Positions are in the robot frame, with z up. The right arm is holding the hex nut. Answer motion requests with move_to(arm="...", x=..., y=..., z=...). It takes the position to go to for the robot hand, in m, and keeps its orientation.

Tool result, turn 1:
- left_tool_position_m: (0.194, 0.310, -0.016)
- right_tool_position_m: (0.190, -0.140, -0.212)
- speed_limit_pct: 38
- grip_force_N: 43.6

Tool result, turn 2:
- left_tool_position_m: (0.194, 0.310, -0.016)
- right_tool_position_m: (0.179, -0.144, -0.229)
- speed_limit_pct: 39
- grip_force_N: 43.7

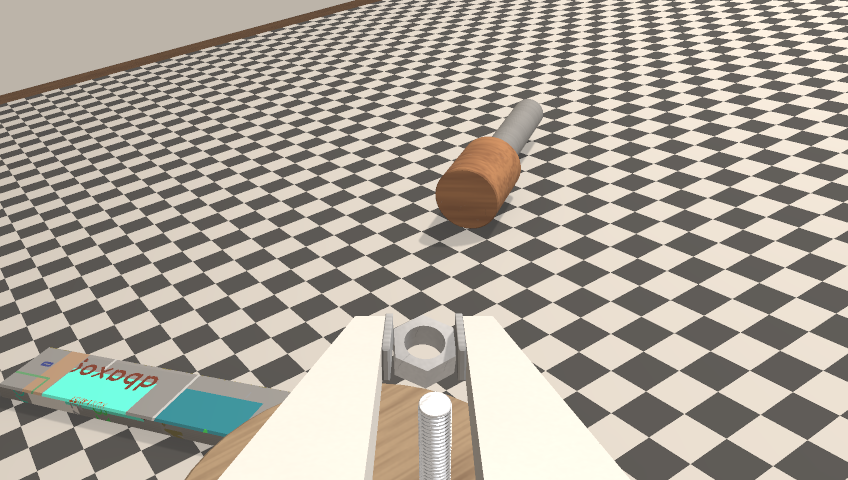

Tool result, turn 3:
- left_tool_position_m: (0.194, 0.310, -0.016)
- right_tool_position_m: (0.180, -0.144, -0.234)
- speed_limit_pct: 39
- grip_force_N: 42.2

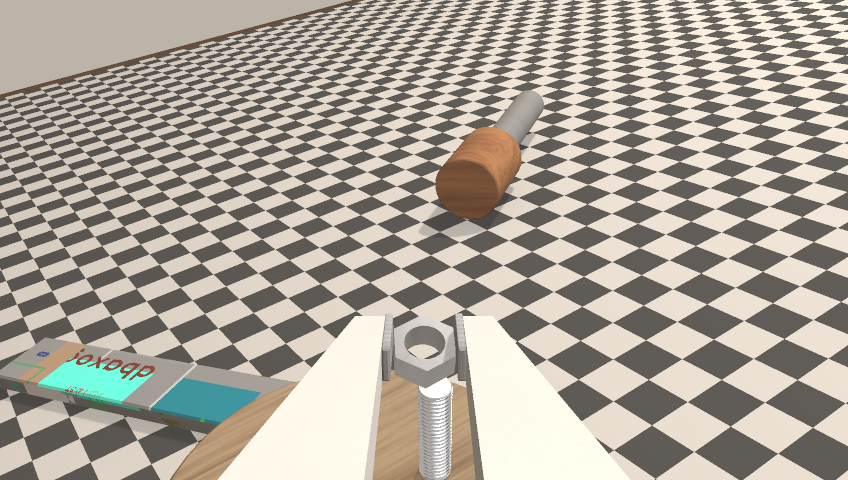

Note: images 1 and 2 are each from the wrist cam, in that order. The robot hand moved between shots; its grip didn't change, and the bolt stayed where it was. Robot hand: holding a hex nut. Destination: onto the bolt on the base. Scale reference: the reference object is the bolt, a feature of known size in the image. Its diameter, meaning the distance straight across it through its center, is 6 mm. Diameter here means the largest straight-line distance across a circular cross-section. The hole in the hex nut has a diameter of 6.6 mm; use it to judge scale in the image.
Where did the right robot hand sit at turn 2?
(0.179, -0.144, -0.229)
